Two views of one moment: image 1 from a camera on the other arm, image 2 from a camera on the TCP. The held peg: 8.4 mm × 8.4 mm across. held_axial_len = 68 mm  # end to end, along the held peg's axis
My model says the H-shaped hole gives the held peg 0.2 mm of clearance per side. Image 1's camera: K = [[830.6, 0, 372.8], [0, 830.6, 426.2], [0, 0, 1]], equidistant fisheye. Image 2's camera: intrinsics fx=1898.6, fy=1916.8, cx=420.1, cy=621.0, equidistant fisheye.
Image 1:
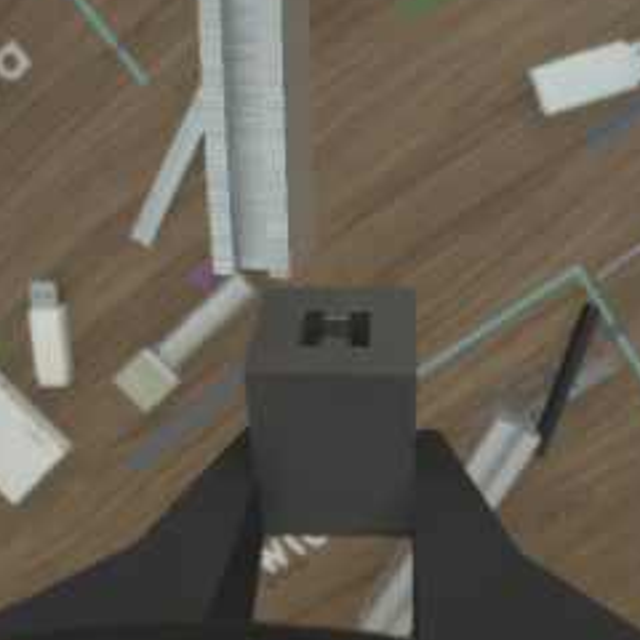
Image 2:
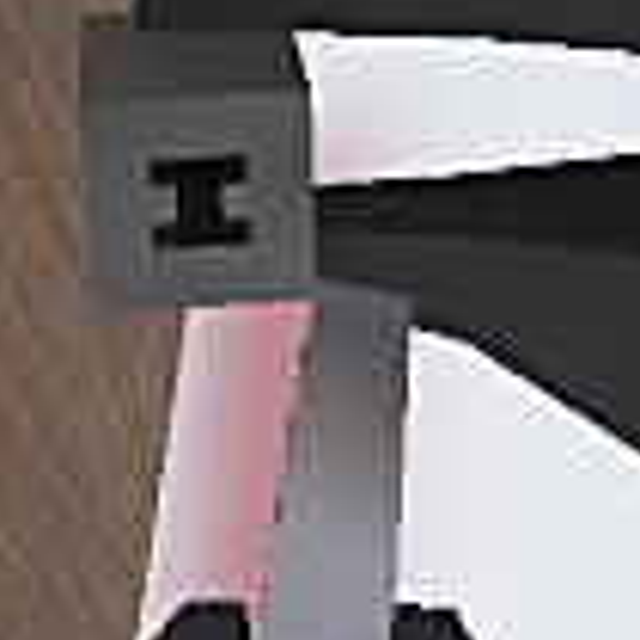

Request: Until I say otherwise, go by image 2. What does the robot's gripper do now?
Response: Swing the held peg's rear end 9° to the right, pivoting on its tip. Turn it 12° anticlockwise, as seen from its rear end. Move the held peg 11 mm to the left and 8 mm toward the viewer. Then guide it straight in.

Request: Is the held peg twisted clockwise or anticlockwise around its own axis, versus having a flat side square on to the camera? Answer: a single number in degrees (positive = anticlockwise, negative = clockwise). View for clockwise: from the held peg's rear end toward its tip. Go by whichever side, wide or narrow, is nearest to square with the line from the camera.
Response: -6

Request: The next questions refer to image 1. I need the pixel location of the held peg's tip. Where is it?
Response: (265, 263)

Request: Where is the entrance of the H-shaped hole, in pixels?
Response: (335, 326)

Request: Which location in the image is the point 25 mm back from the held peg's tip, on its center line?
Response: (256, 27)

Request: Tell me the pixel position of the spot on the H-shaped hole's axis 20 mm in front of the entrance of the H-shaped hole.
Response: (329, 182)

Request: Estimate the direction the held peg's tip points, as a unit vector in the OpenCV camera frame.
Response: [0.00, 0.87, 0.49]

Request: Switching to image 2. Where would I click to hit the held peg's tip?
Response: (354, 331)

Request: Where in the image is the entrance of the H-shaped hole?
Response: (200, 204)

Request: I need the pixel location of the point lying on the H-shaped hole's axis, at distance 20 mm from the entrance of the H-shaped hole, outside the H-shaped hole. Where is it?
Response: (211, 297)

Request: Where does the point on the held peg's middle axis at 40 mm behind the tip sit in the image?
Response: (325, 595)

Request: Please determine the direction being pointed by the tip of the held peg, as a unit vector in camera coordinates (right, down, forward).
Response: [0.02, -0.57, 0.82]

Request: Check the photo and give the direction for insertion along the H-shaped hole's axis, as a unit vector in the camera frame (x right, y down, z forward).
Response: [-0.15, -0.57, 0.81]

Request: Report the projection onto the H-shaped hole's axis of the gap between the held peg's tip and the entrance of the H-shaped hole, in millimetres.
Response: 16 mm

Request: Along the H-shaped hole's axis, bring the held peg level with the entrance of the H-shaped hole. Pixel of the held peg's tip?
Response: (334, 257)

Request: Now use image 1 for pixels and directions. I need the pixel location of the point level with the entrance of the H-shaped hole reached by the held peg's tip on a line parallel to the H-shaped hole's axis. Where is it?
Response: (276, 382)
